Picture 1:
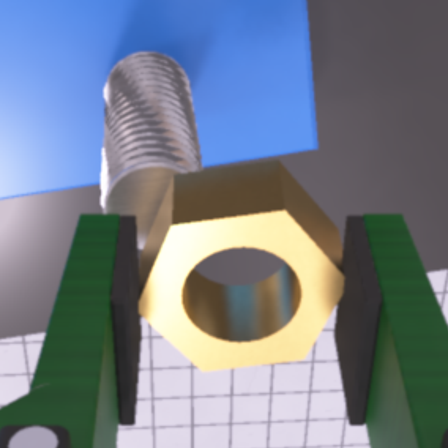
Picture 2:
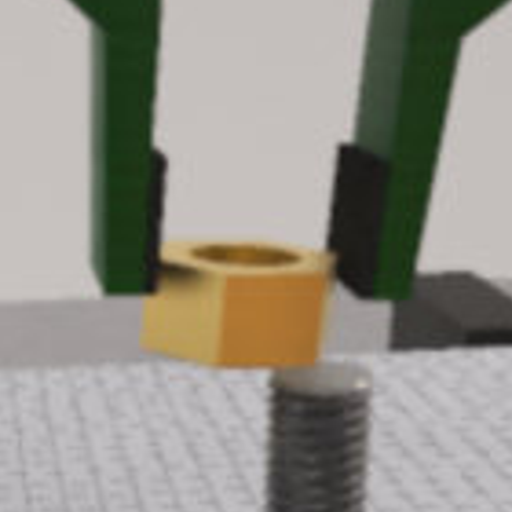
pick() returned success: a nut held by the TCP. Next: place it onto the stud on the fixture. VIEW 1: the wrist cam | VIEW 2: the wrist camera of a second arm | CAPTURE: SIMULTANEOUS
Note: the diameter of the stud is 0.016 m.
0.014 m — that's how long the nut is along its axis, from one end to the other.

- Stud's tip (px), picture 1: (154, 209)
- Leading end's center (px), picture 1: (238, 240)
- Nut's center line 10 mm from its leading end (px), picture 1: (240, 280)
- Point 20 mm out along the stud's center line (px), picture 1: (159, 289)
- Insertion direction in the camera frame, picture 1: [-0.07, -0.60, 0.80]
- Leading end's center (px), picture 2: (235, 346)
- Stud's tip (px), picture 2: (321, 373)
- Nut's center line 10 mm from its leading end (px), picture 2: (242, 280)
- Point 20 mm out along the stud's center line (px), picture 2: (328, 237)
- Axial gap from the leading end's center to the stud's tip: 4 mm
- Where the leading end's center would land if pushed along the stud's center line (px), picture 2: (235, 370)
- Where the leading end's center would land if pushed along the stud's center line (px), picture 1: (235, 227)
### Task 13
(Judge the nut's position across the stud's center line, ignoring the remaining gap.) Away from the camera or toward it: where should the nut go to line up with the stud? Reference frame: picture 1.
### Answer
Toward it
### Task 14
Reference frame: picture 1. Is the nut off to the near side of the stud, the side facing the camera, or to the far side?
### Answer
far
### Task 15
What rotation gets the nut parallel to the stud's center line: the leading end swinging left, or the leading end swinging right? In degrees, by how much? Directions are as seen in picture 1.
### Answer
4.0 degrees left
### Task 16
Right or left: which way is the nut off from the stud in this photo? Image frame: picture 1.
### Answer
It's off to the right.
